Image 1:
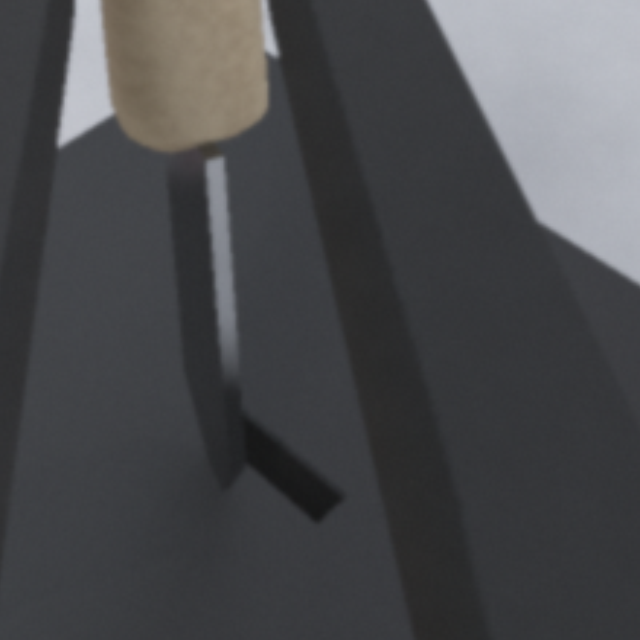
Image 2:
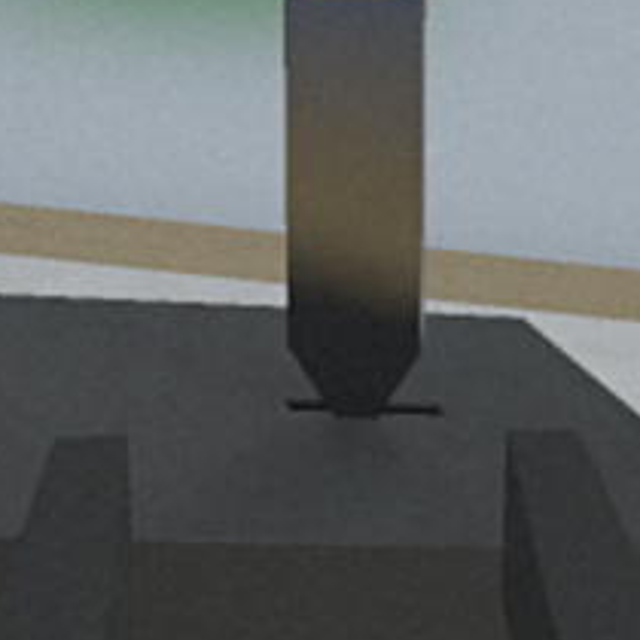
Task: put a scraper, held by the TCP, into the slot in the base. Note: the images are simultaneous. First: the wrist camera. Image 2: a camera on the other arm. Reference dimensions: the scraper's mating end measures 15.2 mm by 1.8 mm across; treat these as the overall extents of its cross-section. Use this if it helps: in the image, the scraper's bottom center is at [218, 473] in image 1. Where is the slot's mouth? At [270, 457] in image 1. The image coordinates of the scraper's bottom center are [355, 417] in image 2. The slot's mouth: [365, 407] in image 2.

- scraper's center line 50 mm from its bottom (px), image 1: [187, 90]
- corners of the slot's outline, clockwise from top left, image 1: [201, 421], [228, 399], [343, 495], [316, 520]
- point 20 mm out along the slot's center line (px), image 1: [275, 322]
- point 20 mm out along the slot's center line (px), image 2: [381, 235]
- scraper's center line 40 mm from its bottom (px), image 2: [354, 58]
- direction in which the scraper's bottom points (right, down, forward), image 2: [0.00, 0.97, 0.23]
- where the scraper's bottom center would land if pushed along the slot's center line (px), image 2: [355, 420]
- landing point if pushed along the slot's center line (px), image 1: [218, 475]
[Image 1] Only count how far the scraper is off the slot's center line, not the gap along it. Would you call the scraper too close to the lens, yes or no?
Yes
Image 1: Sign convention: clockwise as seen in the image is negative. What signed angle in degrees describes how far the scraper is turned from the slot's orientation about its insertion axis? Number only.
-25
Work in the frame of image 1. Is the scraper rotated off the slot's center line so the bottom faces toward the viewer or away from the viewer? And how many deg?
toward, 3 deg
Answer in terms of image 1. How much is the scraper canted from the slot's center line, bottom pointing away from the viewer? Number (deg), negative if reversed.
-3
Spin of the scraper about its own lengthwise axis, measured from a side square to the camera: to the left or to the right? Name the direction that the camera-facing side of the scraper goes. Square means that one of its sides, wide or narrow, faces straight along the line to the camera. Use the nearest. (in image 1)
right
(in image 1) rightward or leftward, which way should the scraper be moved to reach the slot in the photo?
rightward
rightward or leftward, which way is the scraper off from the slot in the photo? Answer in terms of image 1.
leftward
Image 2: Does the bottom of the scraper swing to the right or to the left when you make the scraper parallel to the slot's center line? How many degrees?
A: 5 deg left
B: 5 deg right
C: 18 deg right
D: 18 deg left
A
